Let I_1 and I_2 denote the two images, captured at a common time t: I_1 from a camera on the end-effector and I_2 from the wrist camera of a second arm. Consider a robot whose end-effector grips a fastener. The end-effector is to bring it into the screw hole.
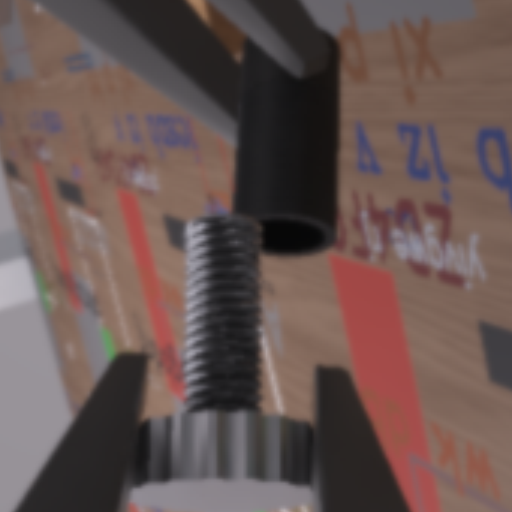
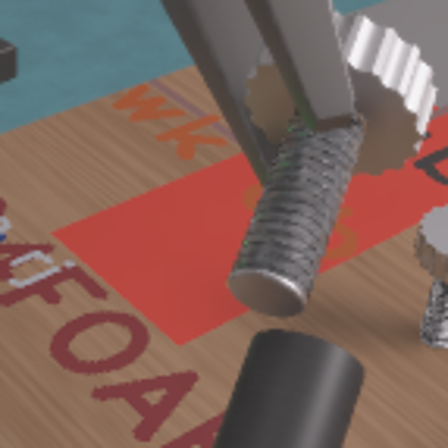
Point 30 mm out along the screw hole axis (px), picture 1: (270,453)
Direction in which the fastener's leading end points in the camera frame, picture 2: [-0.33, 0.83, -0.45]
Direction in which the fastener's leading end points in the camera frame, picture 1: [0.03, -0.90, 0.44]
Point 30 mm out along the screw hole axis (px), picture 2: (375,159)
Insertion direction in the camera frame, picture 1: [0.10, -0.89, 0.45]
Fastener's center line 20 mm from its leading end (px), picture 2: (315,163)
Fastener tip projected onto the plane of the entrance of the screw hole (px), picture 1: (224,209)
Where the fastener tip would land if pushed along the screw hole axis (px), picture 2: (258,313)
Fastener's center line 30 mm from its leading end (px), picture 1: (222,454)
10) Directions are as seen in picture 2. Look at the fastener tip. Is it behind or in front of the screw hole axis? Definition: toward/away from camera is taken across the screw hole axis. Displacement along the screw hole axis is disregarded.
In front
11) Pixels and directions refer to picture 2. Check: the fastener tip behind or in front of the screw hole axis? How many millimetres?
In front, 8 mm
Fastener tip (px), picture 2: (265,296)
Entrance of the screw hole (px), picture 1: (283,236)
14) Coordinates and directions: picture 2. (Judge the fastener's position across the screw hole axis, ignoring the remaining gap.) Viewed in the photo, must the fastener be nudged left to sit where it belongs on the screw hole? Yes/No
No
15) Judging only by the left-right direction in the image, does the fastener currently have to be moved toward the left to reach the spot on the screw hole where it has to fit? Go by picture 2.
No
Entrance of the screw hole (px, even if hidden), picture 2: (308,358)
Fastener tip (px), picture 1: (223,226)
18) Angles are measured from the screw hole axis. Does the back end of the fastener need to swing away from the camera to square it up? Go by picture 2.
No
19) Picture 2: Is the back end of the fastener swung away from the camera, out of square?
Yes
